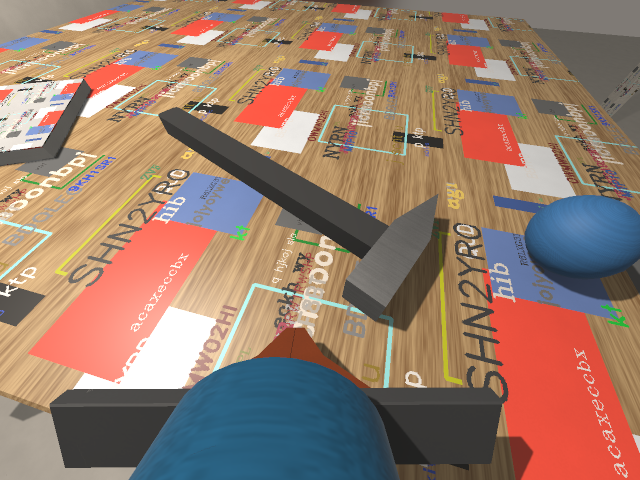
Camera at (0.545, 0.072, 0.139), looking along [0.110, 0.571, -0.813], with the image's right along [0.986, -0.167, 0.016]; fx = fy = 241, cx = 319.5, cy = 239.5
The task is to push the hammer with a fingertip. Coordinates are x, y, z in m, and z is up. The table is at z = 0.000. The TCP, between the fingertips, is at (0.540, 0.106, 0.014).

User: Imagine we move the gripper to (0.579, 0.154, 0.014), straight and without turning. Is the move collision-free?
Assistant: No.

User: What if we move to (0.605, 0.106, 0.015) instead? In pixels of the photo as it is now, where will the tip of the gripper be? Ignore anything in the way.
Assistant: (418, 310)
